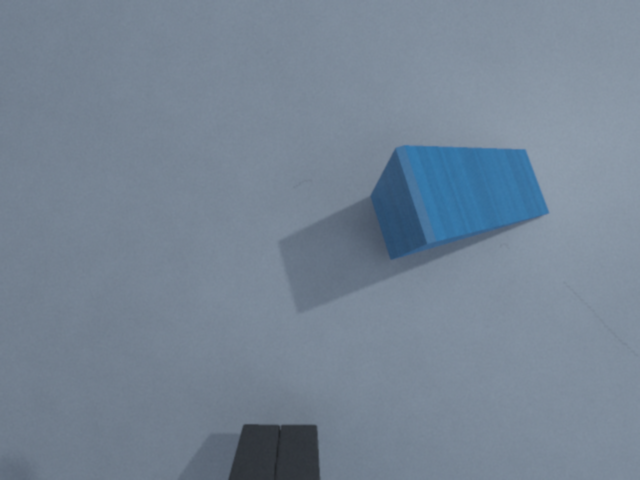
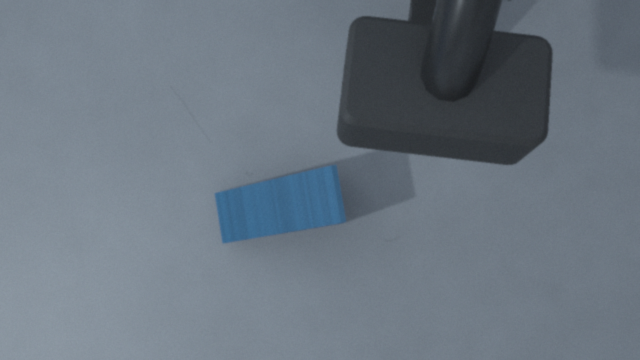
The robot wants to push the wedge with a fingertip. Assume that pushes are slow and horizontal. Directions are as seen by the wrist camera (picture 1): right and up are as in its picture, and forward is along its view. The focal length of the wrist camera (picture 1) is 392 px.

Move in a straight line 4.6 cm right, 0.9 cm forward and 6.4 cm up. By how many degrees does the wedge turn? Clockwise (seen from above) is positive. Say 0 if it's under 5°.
18
